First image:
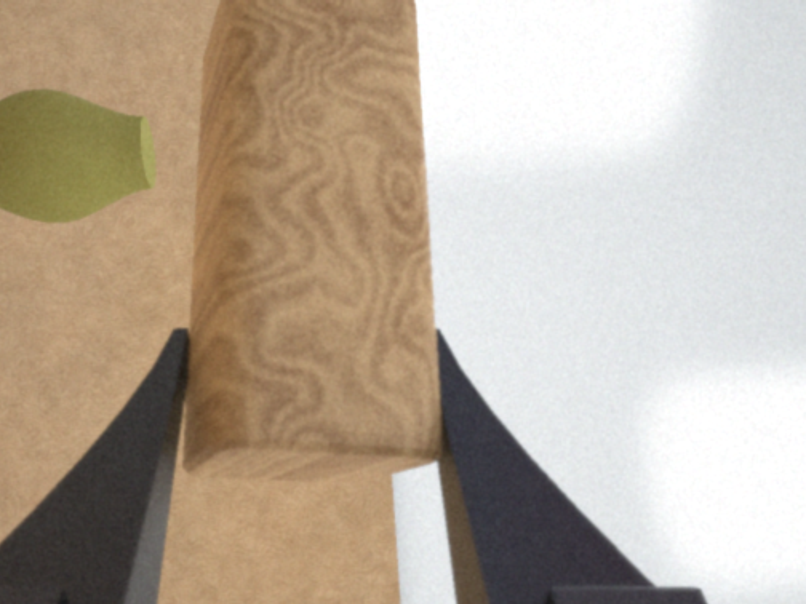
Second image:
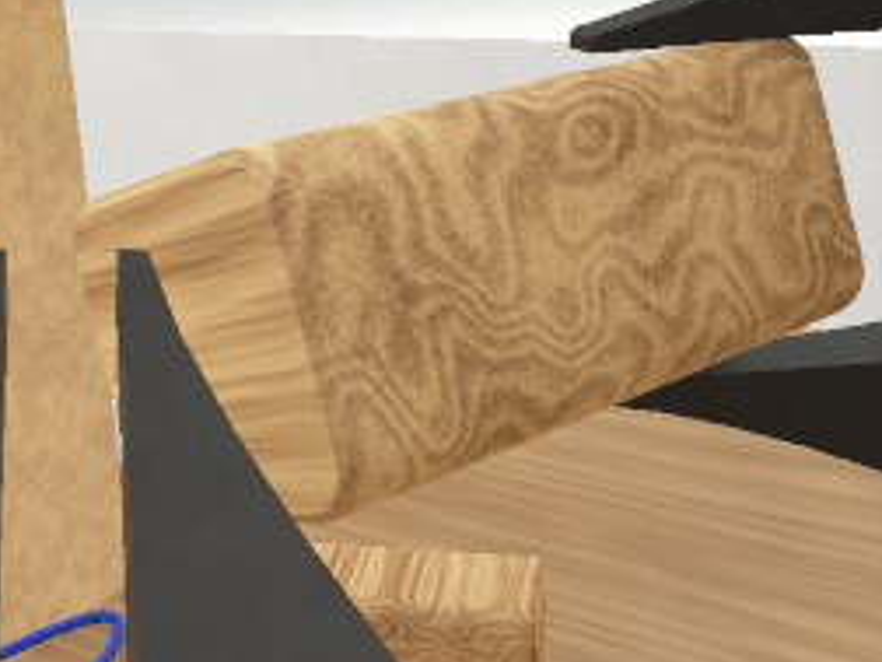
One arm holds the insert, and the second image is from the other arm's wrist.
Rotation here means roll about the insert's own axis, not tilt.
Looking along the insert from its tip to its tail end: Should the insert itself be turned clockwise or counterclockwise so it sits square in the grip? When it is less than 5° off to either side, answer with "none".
Clockwise
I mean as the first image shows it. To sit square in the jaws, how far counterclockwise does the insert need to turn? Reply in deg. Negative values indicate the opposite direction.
+20
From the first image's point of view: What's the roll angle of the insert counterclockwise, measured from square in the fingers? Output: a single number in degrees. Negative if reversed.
-20
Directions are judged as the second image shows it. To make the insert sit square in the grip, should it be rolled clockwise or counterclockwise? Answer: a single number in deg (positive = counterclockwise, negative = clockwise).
-20
